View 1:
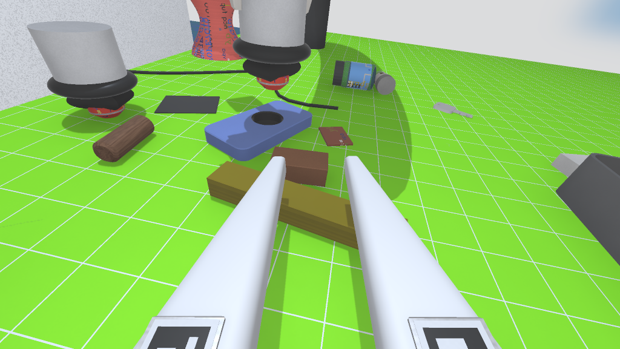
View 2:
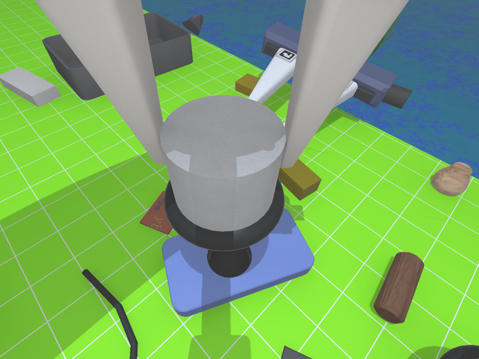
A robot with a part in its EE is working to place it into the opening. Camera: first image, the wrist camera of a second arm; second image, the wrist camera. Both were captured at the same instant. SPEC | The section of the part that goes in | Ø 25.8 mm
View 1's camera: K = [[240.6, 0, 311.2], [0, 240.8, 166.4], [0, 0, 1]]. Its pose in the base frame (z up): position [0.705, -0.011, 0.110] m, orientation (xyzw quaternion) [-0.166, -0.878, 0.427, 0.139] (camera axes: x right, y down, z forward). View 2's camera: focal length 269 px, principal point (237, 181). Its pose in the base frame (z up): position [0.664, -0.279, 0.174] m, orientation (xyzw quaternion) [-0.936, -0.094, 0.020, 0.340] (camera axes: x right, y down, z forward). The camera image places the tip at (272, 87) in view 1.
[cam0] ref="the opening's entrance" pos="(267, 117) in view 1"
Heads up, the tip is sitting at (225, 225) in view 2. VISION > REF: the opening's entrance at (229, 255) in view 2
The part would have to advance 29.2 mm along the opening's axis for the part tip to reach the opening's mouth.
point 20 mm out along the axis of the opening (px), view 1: (267, 96)
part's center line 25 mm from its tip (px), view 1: (272, 54)
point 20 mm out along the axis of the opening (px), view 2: (229, 240)
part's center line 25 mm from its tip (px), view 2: (224, 199)
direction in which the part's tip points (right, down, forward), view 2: [-0.03, 0.63, 0.77]
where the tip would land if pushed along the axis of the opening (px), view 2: (225, 248)
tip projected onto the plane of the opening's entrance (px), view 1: (272, 119)
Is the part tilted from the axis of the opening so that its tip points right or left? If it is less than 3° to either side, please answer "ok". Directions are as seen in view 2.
ok
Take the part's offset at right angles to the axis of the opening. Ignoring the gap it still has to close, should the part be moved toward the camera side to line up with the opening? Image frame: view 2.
Yes
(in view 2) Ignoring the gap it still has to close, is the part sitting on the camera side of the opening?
No
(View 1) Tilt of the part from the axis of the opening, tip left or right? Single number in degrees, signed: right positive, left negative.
0
